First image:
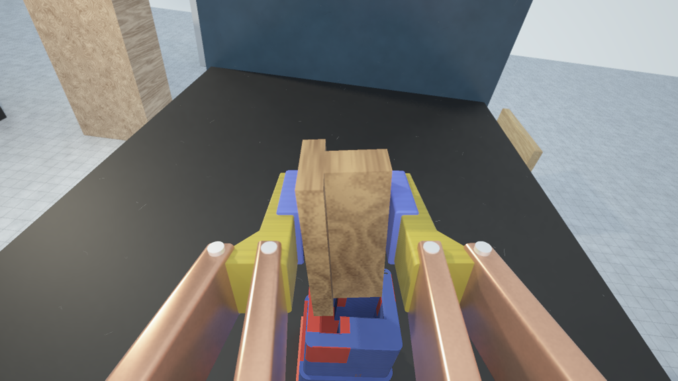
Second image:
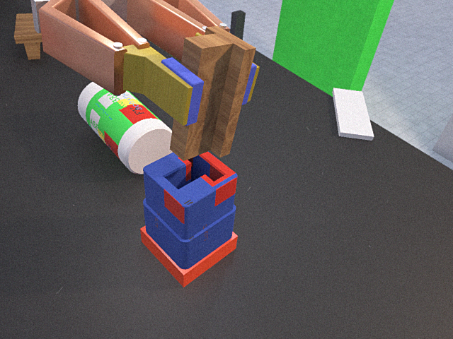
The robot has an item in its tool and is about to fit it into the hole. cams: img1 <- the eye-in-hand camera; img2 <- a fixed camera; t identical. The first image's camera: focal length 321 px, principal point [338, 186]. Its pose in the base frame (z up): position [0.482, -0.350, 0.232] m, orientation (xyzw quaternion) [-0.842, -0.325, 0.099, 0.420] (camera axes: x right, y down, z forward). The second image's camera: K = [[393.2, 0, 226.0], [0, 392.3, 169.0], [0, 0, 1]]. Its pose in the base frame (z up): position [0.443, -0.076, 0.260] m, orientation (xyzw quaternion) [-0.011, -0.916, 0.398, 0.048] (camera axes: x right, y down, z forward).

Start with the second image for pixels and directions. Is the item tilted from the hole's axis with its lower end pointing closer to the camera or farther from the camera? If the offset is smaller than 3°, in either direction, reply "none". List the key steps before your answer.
If it were straight, the item would be seen about 50° from end-on
It's seen about 55° from end-on
Its back end leans 55 - 50 = 5° farther from the camera, so its lower end points closer to the camera
So: closer
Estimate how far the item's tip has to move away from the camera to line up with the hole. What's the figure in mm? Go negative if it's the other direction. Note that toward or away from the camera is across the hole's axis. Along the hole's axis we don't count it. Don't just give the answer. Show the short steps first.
The second image: lower end at [195, 147], hole at [190, 171]
The first image: lower end at [347, 285], hole at [352, 303]
Let g be the gap along the axis, d the offset away from the second image's camera, and s the offset to the right in the second image
s ≈ 2.9 mm
In the second image it looks 15.3 mm out along the axis: 0.73 g + 0.69 d - 0.01 s = 15.3
In the first image it looks 7.2 mm out along the axis: 0.53 g - 0.76 d + 0.37 s = 7.2
Solving: g = 17.2 mm, d = 4.0 mm
So: -4.0
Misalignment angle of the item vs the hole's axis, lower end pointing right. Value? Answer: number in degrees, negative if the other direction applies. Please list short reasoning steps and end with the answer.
Lower end at [195, 147]
50 mm back along its center line: [208, 76]
If it were straight, that would be at [197, 78]
The difference has a component of 10.9 px right
At about 1.8 px/mm, that's 10.9 / 1.8 = 6.1 mm
Its back end leans asin(6.1 / 50) = 7° that way, so its lower end points left
So: -7
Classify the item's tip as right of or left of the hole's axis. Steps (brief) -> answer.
Lower end at [195, 147], hole at [190, 171]
Gap along the axis ≈ 17.3 mm
Pushed straight in, it lands at [195, 167]
Its miss has a component of 4.4 px right
Scale that way ≈ 1.51 px/mm
Offset = 4.4 / 1.51 = 2.9 mm
So: right
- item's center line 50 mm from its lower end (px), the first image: [345, 207]
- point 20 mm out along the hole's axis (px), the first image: [358, 280]
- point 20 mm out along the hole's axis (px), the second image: [190, 148]
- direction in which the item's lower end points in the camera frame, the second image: [-0.20, 0.77, 0.61]
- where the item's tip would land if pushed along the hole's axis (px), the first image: [343, 304]
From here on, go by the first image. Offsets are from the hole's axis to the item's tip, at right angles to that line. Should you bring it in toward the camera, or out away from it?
Out away from it
